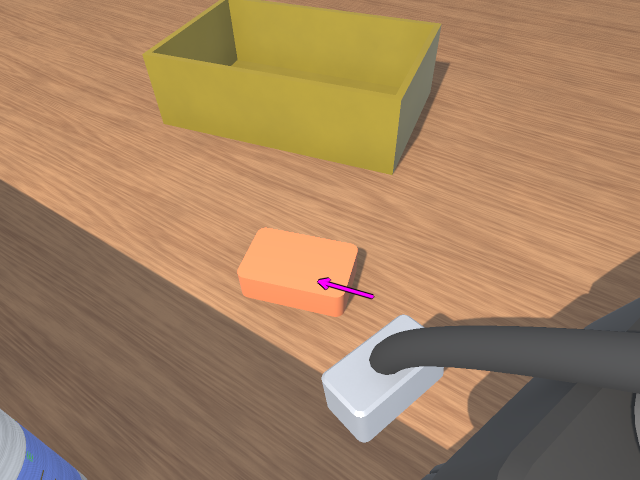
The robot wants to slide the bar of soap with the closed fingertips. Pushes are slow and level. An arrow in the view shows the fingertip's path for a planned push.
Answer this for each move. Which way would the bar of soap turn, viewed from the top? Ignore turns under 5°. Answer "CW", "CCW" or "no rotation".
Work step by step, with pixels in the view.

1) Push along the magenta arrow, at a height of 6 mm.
Center of mass: (299, 270)
Path: (372, 296) to (319, 281)
The line of the push goes through the center of mass.
That leaves almost no lever to turn it.
Answer: no rotation
